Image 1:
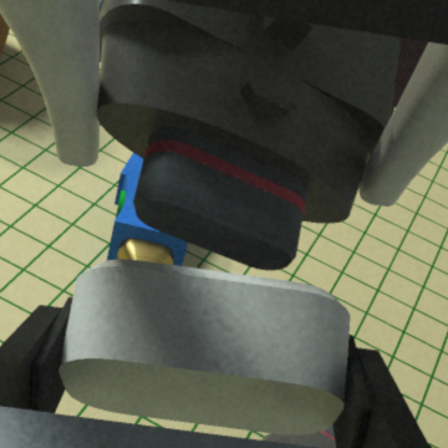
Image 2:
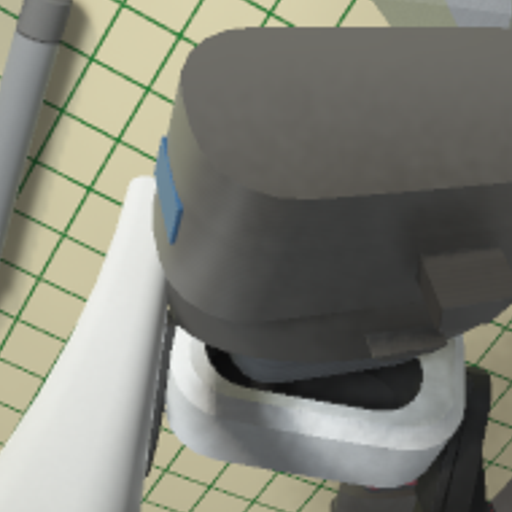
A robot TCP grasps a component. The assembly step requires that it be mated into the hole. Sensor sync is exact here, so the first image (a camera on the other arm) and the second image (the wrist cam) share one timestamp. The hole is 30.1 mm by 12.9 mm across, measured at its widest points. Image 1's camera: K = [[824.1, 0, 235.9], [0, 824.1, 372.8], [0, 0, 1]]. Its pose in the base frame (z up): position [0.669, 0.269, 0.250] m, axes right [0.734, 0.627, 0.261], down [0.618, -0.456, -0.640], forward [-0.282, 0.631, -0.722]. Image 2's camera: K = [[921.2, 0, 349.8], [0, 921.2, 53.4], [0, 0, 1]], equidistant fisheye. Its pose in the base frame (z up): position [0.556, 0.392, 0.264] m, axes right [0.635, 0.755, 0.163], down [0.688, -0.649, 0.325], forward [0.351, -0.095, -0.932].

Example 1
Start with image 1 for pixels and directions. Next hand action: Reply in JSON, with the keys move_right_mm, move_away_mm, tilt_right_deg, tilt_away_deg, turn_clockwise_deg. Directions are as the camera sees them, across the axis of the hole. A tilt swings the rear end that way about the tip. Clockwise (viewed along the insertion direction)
{"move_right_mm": -0.3, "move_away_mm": 2.2, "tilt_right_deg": -4, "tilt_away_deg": 1, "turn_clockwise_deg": 23}

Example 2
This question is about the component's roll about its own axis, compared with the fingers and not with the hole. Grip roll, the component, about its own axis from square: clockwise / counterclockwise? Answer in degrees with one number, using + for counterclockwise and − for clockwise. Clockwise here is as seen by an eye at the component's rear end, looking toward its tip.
18.4
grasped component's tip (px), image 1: (215, 237)
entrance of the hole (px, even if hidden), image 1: (205, 293)
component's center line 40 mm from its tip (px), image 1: (259, 27)
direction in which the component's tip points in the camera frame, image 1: [-0.18, 0.93, -0.32]
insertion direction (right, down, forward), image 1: [-0.11, 0.94, -0.33]
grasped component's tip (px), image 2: (329, 341)
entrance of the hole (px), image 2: (315, 358)
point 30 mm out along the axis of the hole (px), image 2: (368, 225)
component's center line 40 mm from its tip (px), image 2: (441, 136)
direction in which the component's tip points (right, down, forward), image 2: [-0.28, 0.71, 0.64]
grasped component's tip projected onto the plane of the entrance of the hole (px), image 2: (316, 372)
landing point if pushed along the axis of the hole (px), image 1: (208, 288)

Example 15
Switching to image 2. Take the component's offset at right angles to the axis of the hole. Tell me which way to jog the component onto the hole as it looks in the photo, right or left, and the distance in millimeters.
Left, 1 millimeter

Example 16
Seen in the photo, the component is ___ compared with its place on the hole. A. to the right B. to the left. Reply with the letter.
A
